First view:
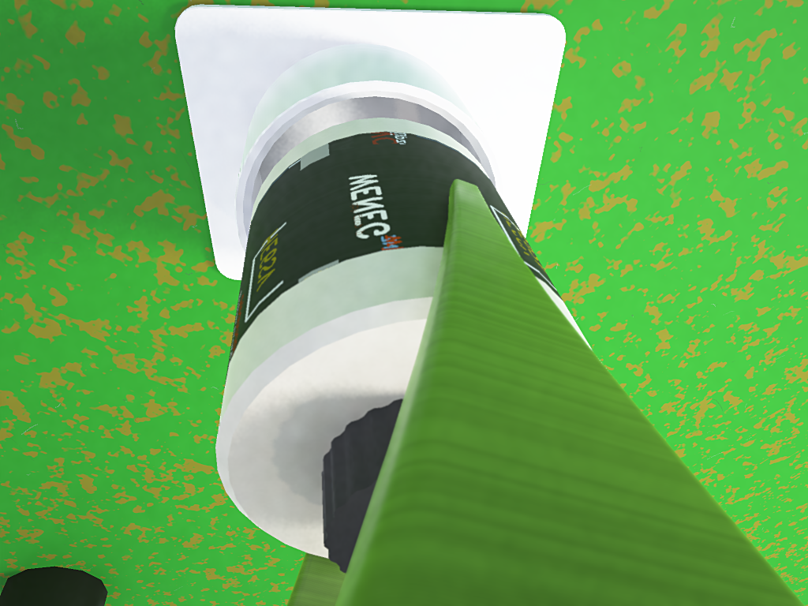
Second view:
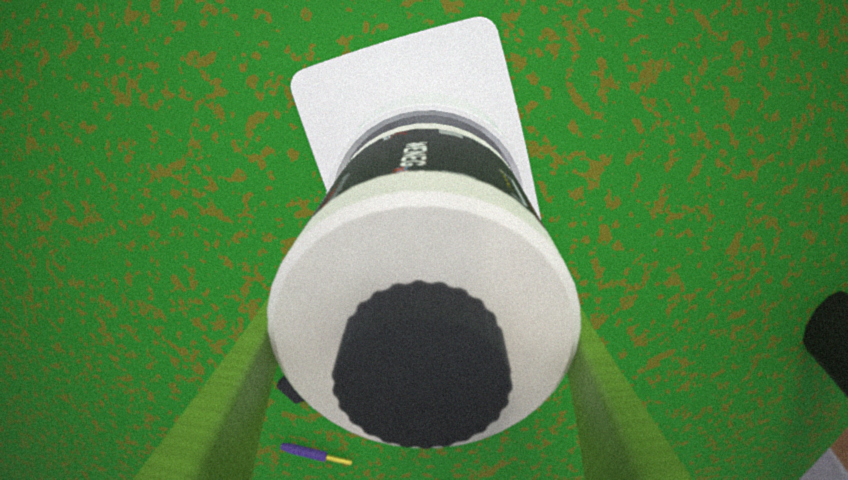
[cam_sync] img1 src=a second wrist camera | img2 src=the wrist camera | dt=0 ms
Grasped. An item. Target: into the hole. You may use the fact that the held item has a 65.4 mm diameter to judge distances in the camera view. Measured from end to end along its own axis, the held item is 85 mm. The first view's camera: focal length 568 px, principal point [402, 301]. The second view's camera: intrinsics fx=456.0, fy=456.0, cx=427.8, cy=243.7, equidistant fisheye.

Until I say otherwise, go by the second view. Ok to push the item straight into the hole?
Yes. It's lined up and straight, so push it straight in.
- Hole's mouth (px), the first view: [373, 219]
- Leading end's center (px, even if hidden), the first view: [377, 237]
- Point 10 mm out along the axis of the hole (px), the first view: [377, 238]
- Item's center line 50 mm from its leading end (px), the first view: [403, 367]
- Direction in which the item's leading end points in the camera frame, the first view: [-0.14, -0.60, 0.79]
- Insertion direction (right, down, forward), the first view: [-0.14, -0.60, 0.79]
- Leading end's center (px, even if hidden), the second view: [427, 216]
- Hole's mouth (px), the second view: [427, 207]
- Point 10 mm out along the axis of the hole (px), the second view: [427, 217]
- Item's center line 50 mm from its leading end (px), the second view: [424, 292]
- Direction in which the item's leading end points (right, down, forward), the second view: [0.01, -0.42, 0.91]
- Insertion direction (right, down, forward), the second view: [0.01, -0.42, 0.91]
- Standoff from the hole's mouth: 10 mm
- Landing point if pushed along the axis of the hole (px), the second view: [427, 207]
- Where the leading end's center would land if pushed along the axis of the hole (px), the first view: [373, 219]
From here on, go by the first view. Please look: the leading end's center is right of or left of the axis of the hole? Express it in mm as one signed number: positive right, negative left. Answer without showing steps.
0
